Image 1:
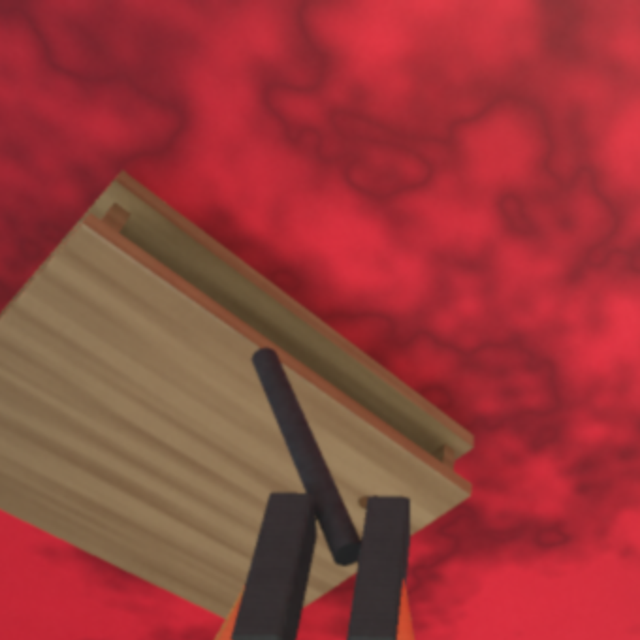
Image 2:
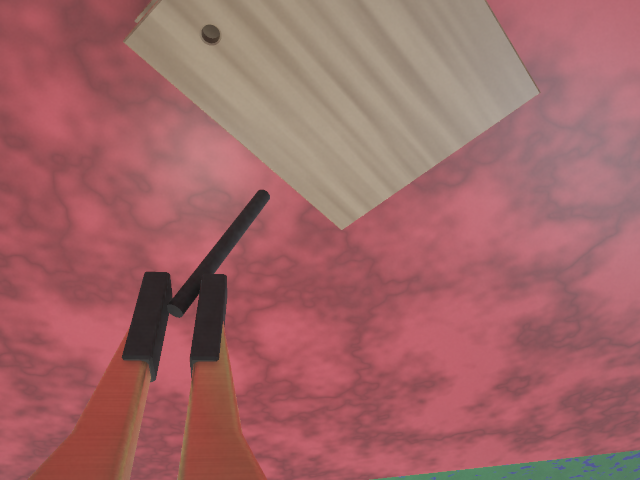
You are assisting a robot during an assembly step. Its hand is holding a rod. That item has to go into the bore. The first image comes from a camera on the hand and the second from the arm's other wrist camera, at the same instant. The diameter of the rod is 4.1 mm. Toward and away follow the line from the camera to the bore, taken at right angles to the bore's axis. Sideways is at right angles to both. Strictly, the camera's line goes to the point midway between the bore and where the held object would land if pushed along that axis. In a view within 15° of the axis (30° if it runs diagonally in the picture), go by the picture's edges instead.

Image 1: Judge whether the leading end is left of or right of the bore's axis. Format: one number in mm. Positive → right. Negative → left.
-23.4
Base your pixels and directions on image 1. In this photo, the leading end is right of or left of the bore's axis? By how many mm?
left, 23.4 mm
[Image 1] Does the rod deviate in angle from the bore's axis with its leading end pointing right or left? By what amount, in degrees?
left, 24°
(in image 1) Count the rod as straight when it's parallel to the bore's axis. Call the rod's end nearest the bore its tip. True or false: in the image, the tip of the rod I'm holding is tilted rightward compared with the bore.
False
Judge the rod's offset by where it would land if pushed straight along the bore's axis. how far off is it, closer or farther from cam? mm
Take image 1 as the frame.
closer, 36.6 mm
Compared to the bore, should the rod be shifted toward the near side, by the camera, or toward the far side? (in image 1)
Toward the far side, 36.6 mm.
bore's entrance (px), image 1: [368, 504]
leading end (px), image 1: [264, 358]
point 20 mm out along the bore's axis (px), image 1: [355, 584]
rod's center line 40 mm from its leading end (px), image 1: [336, 524]
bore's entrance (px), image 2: [210, 34]
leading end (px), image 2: [263, 195]
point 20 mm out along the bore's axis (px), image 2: [202, 69]
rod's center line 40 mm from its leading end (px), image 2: [188, 293]
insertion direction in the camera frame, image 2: [-0.08, -0.67, 0.74]
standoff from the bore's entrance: 6.8 mm
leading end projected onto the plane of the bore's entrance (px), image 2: [263, 181]
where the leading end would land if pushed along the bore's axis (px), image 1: [273, 333]
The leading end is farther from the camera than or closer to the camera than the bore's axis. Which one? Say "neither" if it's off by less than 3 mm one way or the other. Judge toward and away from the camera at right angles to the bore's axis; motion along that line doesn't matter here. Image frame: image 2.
farther
